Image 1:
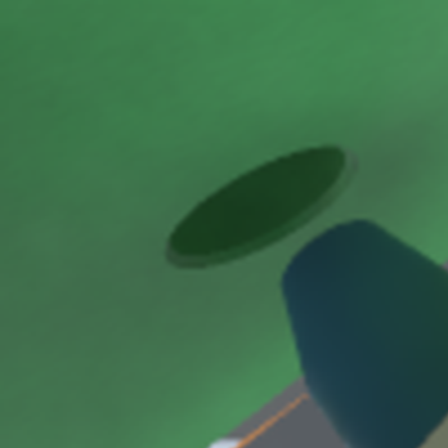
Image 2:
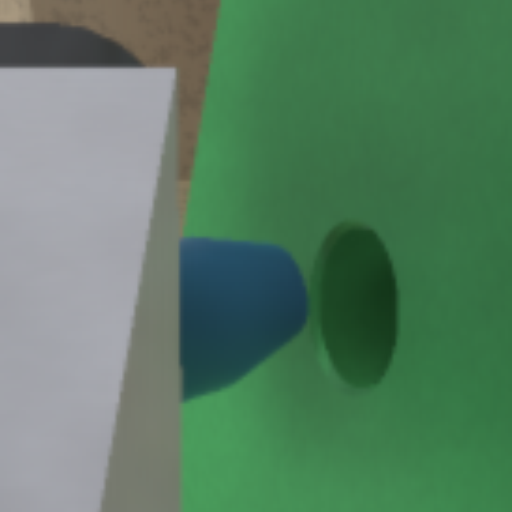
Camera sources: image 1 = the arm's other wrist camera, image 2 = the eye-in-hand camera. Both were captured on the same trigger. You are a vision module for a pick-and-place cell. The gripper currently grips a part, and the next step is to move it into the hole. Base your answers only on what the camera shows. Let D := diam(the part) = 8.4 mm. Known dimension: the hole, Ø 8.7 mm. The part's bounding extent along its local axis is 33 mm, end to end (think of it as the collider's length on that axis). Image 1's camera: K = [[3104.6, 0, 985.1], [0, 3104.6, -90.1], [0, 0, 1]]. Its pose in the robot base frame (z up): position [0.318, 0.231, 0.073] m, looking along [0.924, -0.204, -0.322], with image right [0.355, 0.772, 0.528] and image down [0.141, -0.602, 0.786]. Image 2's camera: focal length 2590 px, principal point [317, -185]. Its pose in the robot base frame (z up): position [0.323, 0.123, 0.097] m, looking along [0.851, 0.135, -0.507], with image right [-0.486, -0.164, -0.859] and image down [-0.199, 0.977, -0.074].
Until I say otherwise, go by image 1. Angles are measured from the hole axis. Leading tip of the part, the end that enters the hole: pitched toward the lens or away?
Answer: Away
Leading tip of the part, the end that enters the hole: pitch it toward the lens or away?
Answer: Toward the lens
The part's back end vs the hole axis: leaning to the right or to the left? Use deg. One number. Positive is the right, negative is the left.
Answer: 5
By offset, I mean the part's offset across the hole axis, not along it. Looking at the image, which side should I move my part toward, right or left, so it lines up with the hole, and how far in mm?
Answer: Left, 1.5 mm
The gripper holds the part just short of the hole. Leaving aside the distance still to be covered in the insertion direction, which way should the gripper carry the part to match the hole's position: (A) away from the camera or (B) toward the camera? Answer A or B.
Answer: B
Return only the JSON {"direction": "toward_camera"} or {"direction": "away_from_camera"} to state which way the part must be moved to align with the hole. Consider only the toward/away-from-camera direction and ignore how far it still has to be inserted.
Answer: {"direction": "toward_camera"}
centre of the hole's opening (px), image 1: [262, 208]
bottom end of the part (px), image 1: [332, 261]
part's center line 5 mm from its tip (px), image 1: [387, 338]
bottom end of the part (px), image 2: [279, 290]
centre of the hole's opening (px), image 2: [352, 307]
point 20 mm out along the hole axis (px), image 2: [21, 316]
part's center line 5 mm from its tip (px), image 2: [206, 312]
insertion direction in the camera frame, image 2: [0.86, 0.07, 0.51]
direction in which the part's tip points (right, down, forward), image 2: [0.80, -0.13, 0.59]
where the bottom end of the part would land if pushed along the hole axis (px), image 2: [324, 289]
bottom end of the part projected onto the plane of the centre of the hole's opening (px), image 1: [303, 209]
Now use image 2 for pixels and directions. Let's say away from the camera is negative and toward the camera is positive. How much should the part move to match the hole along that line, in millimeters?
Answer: +3.0 mm
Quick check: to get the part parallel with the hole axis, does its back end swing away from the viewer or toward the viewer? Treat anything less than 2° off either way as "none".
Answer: away
